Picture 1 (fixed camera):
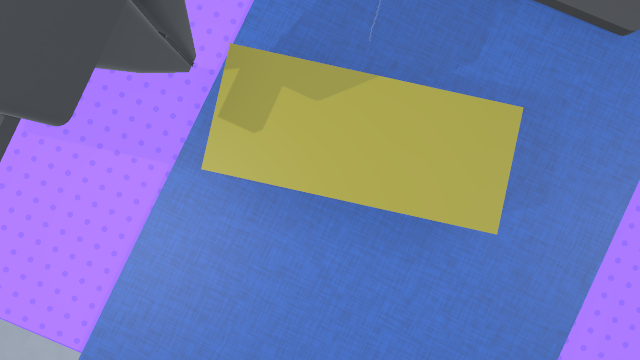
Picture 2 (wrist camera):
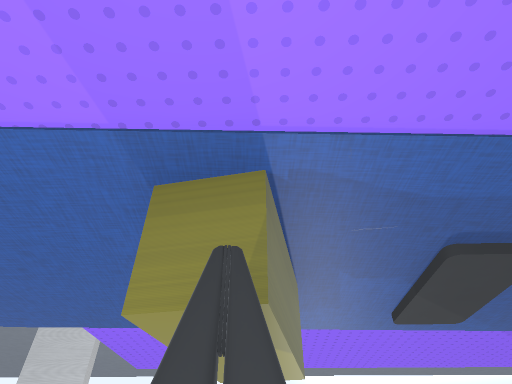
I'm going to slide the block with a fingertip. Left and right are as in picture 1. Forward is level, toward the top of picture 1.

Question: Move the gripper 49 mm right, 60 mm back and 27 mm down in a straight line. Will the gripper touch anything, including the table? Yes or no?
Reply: Yes
